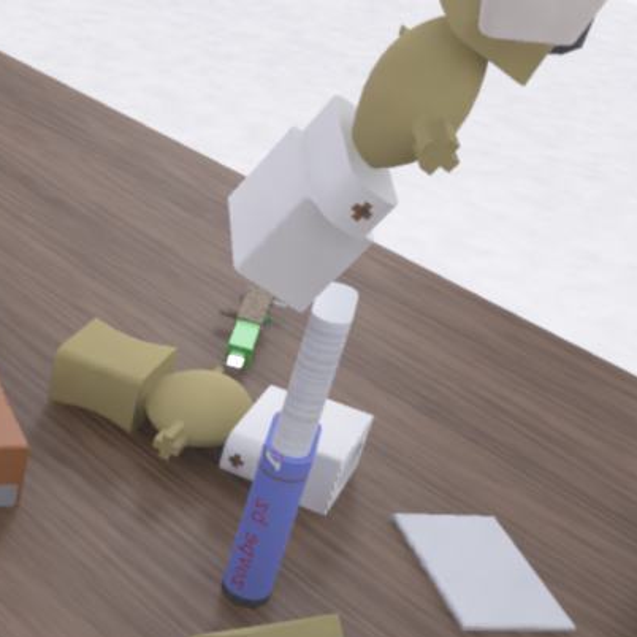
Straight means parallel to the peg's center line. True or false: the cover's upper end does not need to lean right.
true
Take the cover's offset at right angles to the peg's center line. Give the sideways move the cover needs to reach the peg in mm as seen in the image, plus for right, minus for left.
+18.2 mm
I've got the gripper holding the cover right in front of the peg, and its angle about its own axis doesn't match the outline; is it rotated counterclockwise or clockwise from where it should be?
It's rotated 16° counterclockwise from where it should be.
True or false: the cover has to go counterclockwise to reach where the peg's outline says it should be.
False.
